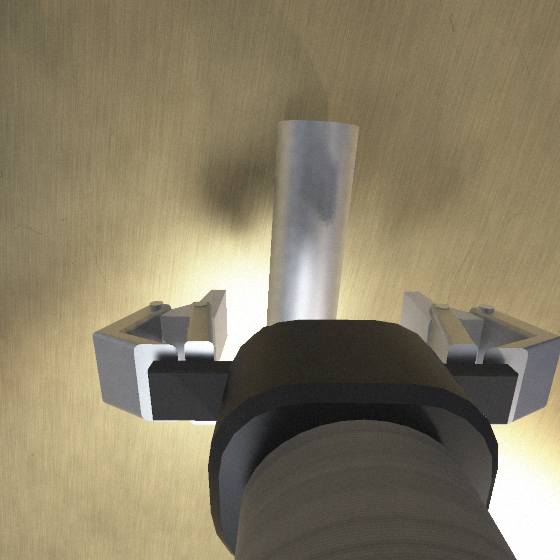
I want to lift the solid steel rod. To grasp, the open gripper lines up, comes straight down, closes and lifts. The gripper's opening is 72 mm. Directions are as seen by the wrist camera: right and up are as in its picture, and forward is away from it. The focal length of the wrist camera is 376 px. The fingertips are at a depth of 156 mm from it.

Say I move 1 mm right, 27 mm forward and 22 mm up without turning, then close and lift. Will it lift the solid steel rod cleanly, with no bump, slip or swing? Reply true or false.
false

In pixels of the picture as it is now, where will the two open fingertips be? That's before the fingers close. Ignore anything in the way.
(236, 264) and (384, 265)

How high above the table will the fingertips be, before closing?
28 mm
